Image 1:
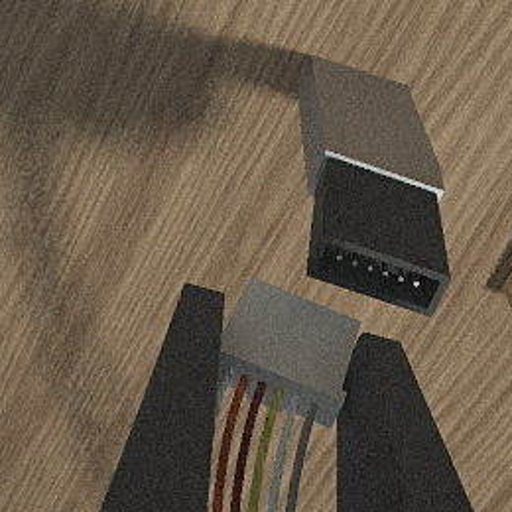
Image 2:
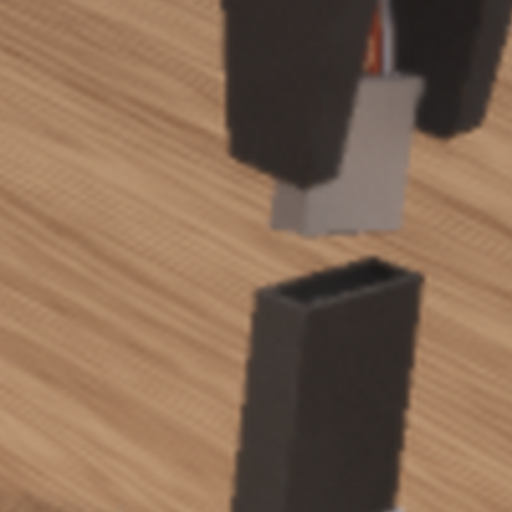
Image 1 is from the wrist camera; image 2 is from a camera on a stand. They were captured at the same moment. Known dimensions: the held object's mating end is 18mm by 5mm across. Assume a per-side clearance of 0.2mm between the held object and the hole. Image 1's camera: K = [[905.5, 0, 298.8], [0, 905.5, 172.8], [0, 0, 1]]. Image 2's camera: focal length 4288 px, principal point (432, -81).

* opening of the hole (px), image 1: (378, 276)
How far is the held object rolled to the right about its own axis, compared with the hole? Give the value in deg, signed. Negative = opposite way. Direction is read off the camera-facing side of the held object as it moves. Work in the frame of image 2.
1
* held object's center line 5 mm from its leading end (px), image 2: (340, 187)
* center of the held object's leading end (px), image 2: (335, 231)
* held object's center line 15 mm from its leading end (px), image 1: (276, 373)
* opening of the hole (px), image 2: (340, 282)
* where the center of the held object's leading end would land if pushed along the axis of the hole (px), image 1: (302, 303)
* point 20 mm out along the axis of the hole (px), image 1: (380, 356)
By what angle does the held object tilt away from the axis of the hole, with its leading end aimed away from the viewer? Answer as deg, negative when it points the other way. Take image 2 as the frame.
-10
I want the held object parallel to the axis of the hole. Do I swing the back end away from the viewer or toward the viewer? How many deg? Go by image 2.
toward, 10°
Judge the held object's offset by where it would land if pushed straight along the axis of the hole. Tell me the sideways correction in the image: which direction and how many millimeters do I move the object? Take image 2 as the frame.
Right, 1 mm
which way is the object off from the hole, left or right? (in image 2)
left
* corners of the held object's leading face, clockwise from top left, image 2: (268, 230), (366, 224), (400, 232), (302, 238)
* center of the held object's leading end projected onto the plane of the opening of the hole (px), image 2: (333, 244)
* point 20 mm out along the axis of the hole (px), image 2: (360, 111)
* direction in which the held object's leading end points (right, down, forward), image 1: [0.23, -0.46, 0.86]
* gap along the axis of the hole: 2 mm
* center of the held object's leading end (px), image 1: (301, 309)
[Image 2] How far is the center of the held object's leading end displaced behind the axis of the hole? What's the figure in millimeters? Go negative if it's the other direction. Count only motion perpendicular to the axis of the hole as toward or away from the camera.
13
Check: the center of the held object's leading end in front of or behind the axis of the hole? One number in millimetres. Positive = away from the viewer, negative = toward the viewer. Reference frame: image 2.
13
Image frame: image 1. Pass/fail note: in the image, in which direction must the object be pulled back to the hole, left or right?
Right
